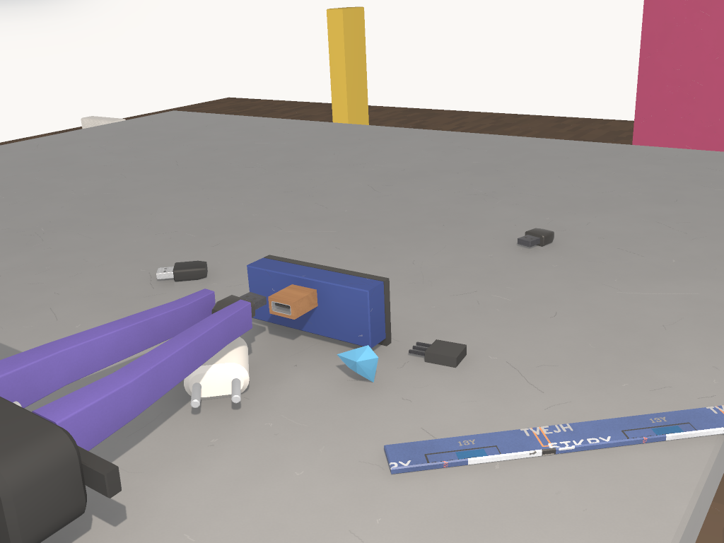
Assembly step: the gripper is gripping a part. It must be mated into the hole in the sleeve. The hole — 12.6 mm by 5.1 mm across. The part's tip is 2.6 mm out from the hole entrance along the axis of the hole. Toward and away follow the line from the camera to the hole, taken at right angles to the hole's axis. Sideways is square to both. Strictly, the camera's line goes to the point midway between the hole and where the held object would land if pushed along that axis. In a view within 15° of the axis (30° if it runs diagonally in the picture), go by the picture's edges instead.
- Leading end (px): (258, 297)
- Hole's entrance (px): (281, 308)
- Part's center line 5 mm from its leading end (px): (252, 300)
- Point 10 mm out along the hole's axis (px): (269, 314)
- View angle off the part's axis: 48.2°
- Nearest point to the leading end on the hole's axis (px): (278, 309)
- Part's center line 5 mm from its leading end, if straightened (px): (252, 301)
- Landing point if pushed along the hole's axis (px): (261, 296)

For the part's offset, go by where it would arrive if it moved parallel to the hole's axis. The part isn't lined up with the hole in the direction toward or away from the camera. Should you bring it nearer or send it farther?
Nearer

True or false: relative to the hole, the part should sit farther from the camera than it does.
False

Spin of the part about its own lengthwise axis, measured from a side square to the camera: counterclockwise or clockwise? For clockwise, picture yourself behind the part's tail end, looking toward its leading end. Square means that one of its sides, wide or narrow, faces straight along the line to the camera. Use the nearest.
Clockwise

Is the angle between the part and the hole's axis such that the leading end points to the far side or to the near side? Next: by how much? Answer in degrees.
Near side, 0.8°
